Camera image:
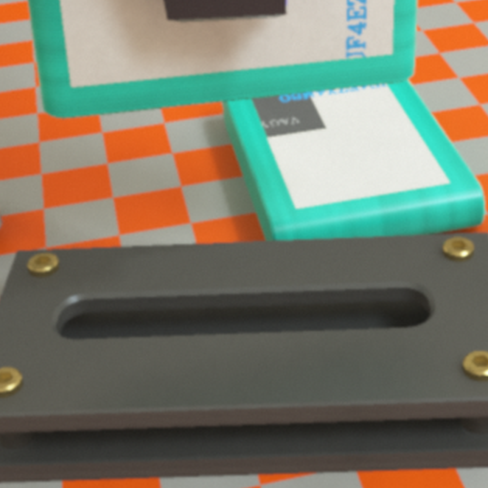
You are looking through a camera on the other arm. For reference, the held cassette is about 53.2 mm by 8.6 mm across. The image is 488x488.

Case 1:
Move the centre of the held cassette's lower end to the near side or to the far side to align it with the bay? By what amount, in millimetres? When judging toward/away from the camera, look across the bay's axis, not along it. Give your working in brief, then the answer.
Lower end at (232, 87), bay at (242, 309)
Gap along the axis ≈ 28.5 mm
Pushed straight in, it lands at (246, 250)
Its miss has a component of 58.3 px to the far side
Scale that way ≈ 4.01 px/mm
Offset = 58.3 / 4.01 = 14.5 mm
Final answer: 14.5 mm to the near side
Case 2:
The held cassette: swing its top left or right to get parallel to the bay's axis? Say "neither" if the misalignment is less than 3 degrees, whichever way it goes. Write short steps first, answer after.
Lower end at (232, 87)
10 mm back along its center line: (229, 24)
If it were straight, that would be at (226, 23)
The difference has a component of 2.7 px right
At about 7.22 px/mm, that's 2.7 / 7.22 = 0.4 mm
Its top leans asin(0.4 / 10) = 2° that way, so its lower end points left
Final answer: neither
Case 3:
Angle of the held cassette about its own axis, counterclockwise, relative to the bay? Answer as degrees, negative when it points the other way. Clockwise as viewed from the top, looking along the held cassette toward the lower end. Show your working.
Across its lower end, its midline runs from (47, 107) to (408, 68)
Matched to the bay, that would run from (50, 89) to (414, 85)
So it's rolled about 12° counterclockwise
Final answer: 12
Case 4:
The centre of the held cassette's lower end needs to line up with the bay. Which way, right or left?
Left
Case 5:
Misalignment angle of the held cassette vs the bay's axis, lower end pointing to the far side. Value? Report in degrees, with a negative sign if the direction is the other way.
1
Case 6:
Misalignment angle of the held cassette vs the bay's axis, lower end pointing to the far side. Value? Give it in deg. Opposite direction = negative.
1
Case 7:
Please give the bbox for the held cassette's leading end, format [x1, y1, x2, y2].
[46, 60, 410, 116]
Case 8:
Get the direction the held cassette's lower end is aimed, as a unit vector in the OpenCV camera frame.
[0.02, 0.86, 0.51]
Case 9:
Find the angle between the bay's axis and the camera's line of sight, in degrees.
52
